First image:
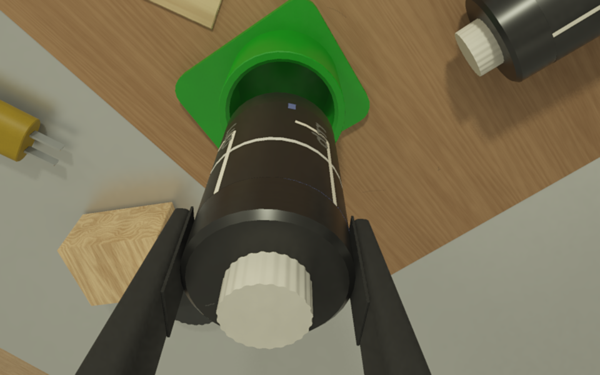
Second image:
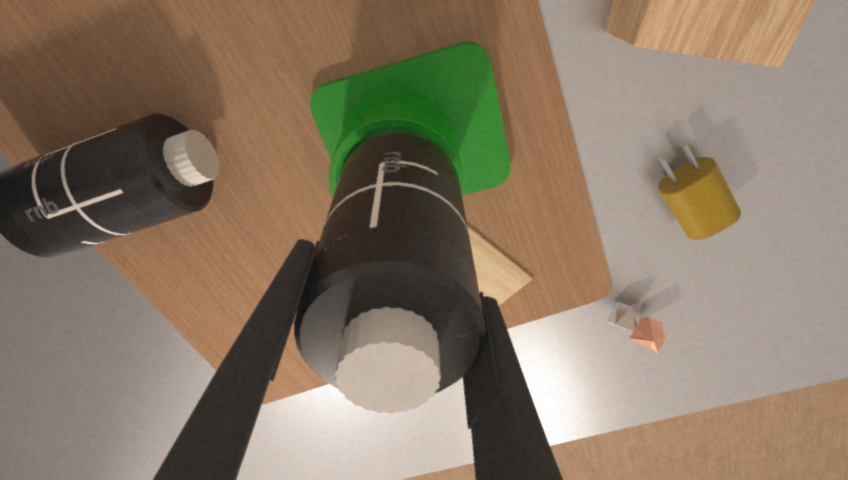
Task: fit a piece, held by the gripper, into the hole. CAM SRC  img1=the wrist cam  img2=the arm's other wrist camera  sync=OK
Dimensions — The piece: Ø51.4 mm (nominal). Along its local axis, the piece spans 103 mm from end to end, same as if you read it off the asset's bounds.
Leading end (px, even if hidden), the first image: (279, 143)
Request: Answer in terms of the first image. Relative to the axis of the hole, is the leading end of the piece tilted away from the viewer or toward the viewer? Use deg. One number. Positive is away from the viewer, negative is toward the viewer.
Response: 0
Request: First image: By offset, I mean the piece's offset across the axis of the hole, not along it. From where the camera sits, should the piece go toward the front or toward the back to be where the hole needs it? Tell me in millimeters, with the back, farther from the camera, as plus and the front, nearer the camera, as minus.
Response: -7 mm
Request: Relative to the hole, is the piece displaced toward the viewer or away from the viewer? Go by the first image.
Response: Away from the viewer
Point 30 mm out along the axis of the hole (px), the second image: (393, 216)
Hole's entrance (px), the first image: (282, 115)
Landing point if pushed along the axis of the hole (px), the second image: (401, 172)
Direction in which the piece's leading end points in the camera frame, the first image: [0.00, -0.54, 0.84]
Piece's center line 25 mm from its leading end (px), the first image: (277, 170)
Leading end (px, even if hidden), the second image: (399, 189)
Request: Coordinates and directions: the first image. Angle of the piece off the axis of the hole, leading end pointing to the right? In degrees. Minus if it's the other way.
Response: 0
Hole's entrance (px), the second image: (395, 184)
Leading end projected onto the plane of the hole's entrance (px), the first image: (281, 127)
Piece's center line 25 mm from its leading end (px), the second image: (398, 218)
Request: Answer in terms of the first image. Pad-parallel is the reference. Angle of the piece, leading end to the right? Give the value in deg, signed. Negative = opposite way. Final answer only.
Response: 0
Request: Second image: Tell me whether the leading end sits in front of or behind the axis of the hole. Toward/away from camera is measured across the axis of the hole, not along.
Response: In front
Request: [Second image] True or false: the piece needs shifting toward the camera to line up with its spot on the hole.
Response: False
